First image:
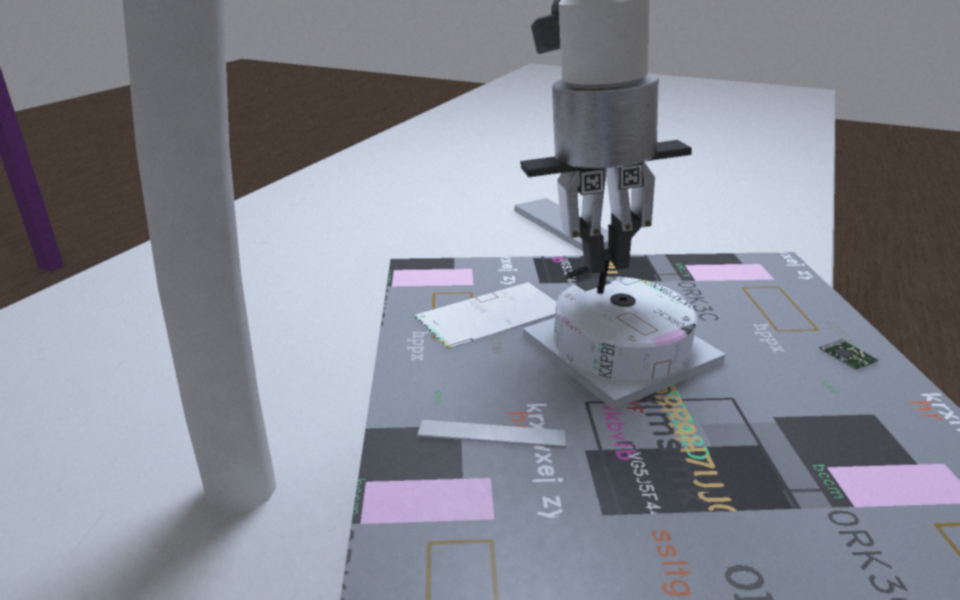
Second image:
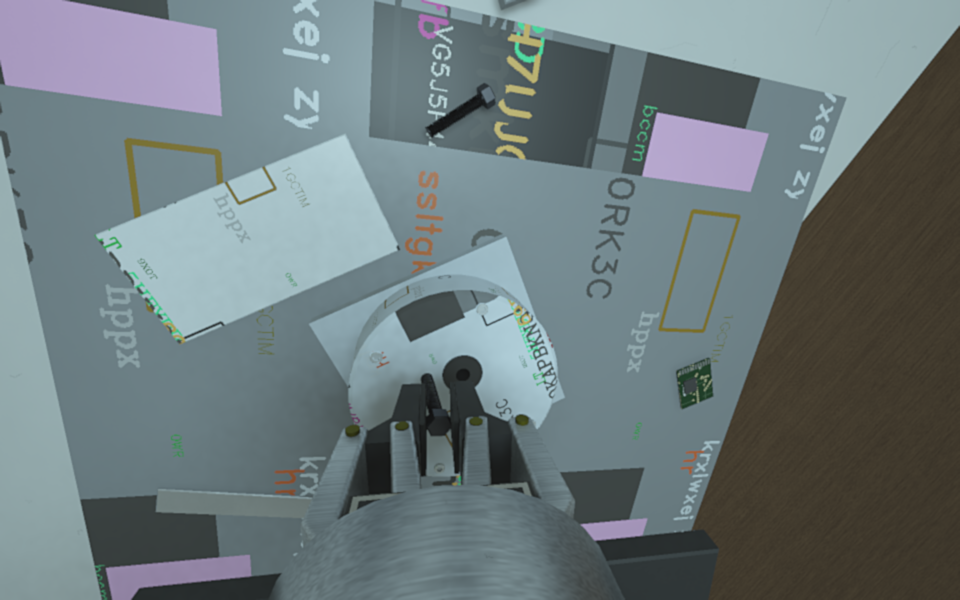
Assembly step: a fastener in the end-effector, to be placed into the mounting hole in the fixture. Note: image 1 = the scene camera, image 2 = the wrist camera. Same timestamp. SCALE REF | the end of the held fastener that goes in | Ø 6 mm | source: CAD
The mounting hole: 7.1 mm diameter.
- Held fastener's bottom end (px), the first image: (600, 292)
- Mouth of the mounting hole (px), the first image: (623, 298)
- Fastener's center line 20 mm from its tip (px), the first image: (604, 269)
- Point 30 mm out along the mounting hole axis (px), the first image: (627, 264)
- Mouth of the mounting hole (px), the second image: (463, 375)
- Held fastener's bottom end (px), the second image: (426, 378)
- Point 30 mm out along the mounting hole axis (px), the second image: (475, 410)
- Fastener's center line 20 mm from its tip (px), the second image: (433, 403)
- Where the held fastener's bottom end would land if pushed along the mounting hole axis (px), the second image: (425, 372)
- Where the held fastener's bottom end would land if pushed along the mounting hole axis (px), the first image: (599, 298)
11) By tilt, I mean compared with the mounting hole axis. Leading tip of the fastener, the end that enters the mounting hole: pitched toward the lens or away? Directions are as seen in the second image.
Toward the lens
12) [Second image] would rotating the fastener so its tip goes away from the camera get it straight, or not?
yes
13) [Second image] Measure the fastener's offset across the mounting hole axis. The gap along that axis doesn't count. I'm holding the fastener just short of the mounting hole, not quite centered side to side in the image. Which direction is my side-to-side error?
Leftward.
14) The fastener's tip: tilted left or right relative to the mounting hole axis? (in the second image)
Left
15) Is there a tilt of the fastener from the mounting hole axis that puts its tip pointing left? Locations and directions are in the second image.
Yes
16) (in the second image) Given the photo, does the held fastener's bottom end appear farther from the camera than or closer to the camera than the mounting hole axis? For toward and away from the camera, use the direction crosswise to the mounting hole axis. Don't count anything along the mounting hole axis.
Closer
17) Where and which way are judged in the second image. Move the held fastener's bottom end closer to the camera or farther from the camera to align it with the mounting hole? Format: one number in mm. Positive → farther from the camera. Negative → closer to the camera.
6.8
